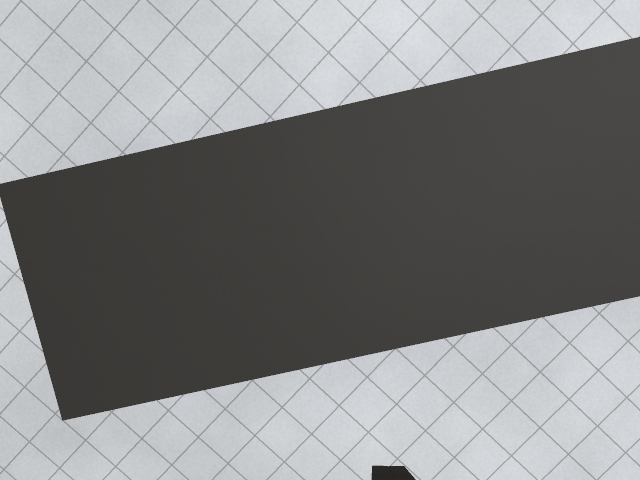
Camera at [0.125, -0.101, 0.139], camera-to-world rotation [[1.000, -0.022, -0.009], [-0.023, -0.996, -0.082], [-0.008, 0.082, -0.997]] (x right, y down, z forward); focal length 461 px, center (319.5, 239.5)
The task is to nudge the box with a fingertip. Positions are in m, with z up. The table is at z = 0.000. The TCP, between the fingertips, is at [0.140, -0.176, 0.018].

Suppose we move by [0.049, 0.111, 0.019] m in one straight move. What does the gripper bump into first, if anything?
Nothing

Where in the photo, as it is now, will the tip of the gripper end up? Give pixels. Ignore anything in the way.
[625, 26]

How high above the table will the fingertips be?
0.037 m
